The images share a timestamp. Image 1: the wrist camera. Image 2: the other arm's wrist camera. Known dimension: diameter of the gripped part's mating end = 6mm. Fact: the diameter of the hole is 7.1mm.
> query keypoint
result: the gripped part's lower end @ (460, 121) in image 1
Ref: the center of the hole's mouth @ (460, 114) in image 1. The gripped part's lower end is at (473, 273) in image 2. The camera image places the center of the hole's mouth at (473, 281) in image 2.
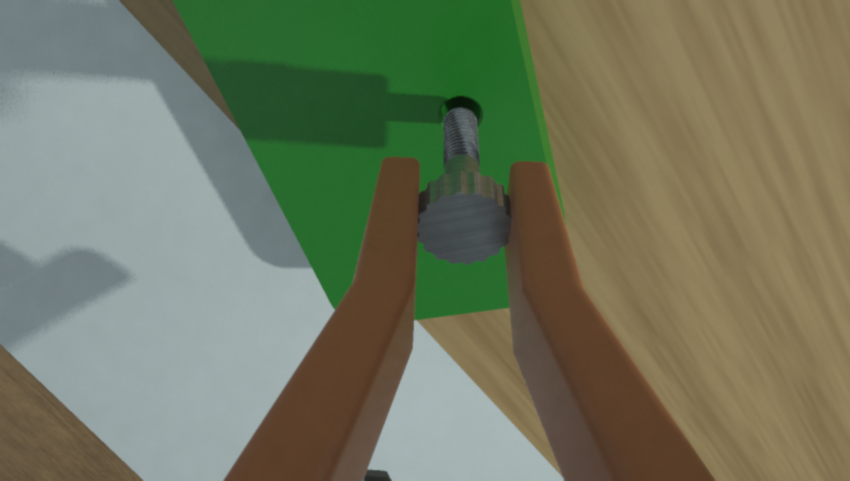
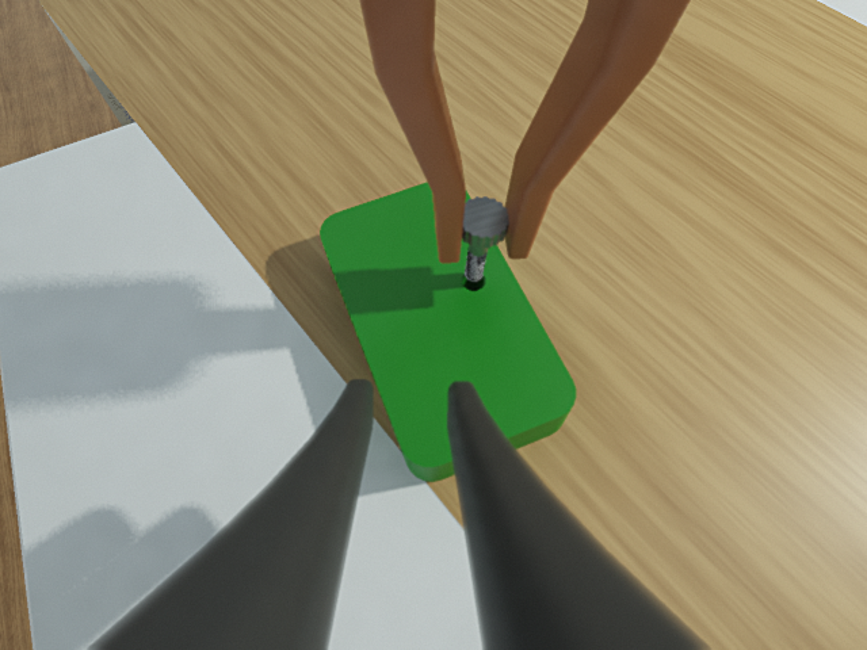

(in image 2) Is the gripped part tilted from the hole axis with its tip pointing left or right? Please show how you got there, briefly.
Tip at (473, 273)
20 mm back along its center line: (480, 235)
If it were straight, that would be at (475, 236)
The difference has a component of 4.4 px right
At about 3.48 px/mm, that's 4.4 / 3.48 = 1.3 mm
Its tail end leans asin(1.3 / 20) = 4° that way, so its tip points left
Final answer: Left

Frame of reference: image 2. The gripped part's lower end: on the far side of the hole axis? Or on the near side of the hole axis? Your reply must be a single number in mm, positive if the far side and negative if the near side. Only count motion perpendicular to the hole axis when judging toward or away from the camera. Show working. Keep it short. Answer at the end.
Image 2: tip at (473, 273), hole at (473, 281)
Image 1: tip at (460, 121), hole at (460, 114)
Let g be the gap along the axis, d the offset away from image 2's camera, and s the offset to the right in image 2
s ≈ -0.1 mm
In image 2 it looks 2.2 mm out along the axis: 0.53 g + 0.85 d = 2.2
In image 1 it looks 1.2 mm out along the axis: 0.54 g - 0.83 d + 0.13 s = 1.2
Solving: g = 3.2 mm, d = 0.6 mm
Final answer: 0.6
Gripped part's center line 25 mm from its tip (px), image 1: (463, 213)
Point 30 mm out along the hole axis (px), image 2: (477, 223)
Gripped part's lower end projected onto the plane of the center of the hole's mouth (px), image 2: (473, 279)
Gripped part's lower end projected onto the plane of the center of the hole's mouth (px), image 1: (460, 111)

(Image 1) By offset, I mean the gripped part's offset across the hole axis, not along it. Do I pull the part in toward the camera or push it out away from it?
Push it out away from the camera, 0.7 mm.

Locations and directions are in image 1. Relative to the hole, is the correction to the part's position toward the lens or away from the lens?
Away from the lens
